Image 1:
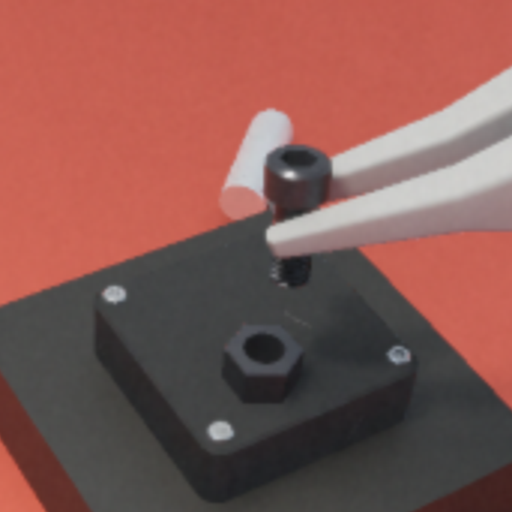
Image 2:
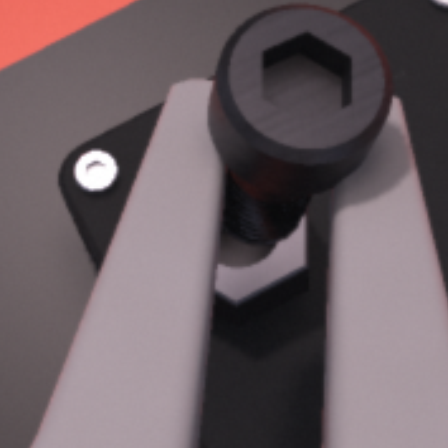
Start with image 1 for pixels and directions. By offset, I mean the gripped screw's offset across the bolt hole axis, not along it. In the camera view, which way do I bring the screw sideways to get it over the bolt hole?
To the left
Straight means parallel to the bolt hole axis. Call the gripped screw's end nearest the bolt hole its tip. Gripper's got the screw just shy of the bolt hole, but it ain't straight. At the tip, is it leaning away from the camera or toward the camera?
Toward
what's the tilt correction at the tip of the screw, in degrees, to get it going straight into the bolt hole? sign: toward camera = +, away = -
-9°
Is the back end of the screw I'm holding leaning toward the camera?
No.
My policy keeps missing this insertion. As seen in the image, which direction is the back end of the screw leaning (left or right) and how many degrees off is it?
Left, 2 degrees
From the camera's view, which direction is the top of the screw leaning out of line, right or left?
Left
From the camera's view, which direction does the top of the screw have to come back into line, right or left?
Right
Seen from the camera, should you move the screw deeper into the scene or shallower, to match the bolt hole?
Shallower
